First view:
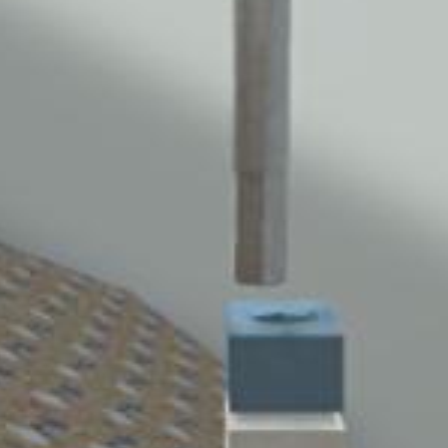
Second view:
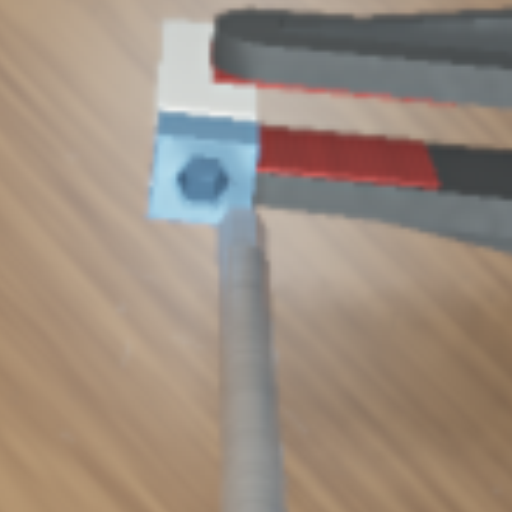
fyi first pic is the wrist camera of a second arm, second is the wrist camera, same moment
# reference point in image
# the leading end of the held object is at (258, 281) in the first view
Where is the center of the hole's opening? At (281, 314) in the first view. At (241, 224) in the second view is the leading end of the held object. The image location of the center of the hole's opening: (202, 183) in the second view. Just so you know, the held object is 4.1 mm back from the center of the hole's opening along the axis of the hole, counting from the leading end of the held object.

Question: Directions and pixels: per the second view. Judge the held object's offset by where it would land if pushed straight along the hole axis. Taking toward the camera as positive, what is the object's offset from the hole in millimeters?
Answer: -3.1 mm
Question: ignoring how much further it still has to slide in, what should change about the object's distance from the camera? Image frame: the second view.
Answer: make it closer
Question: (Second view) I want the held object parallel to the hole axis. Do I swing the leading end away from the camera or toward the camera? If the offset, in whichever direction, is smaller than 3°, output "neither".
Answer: neither
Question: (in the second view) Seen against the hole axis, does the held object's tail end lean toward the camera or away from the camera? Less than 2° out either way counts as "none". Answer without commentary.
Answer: none
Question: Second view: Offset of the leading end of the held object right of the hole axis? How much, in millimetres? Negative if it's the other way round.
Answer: 4.2
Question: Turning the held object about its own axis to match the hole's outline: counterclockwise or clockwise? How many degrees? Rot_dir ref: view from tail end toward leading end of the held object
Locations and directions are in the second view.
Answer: clockwise, 6°
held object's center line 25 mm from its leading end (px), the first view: (261, 3)
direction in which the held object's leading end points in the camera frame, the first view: [-0.01, 1.00, -0.01]
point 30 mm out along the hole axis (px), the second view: (202, 319)
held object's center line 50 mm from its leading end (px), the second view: (253, 493)
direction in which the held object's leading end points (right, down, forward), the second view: [0.07, -0.36, 0.93]
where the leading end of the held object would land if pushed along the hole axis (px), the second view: (240, 207)
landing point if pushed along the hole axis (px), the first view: (258, 327)
